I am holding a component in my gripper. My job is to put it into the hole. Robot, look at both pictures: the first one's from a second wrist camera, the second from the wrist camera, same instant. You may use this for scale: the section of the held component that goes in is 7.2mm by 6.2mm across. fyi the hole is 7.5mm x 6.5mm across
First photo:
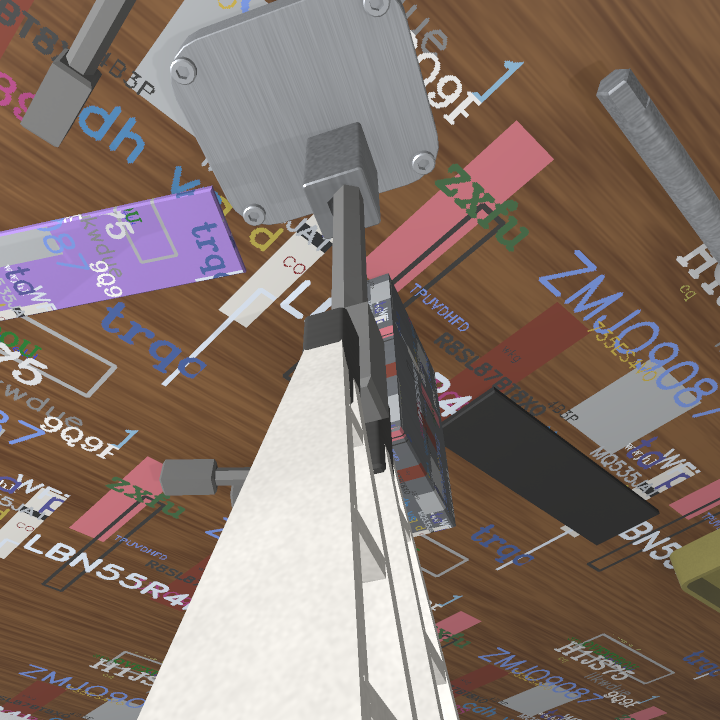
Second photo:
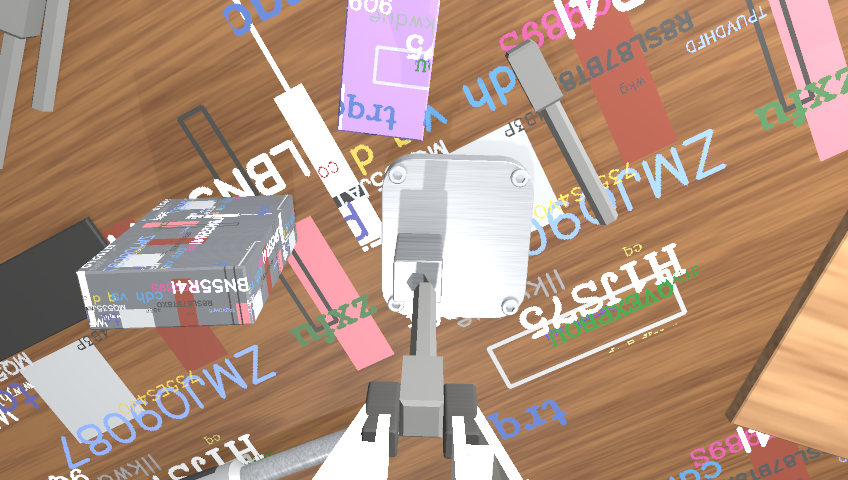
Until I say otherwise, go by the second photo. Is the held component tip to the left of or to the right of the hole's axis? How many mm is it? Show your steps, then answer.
Leading end at (424, 291), hole at (417, 282)
Gap along the axis ≈ 1.6 mm
Pushed straight in, it lands at (424, 289)
Its miss has a component of 7.5 px right
Scale that way ≈ 3.06 px/mm
Offset = 7.5 / 3.06 = 2.5 mm
=> Right, 2.5 mm
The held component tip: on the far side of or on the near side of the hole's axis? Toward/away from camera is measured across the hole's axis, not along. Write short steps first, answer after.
The second photo: leading end at (424, 291), hole at (417, 282)
The first photo: leading end at (348, 197), hole at (342, 205)
Let g be the gap along the axis, d the offset away from the second photo's camera, and s the offset to the right in the second photo
s ≈ 2.4 mm
In the second photo it looks 2.8 mm out along the axis: 0.42 g + 0.91 d - 0.01 s = 2.8
In the first photo it looks -1.9 mm out along the axis: 0.5 g - 0.28 d - 0.82 s = -1.9
Solving: g = 1.5 mm, d = 2.4 mm
=> Far side
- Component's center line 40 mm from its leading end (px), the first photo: (349, 299)
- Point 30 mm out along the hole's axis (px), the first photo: (342, 278)
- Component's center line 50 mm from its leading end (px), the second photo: (422, 375)
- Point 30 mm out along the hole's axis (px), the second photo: (415, 326)
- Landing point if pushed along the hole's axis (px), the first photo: (348, 194)
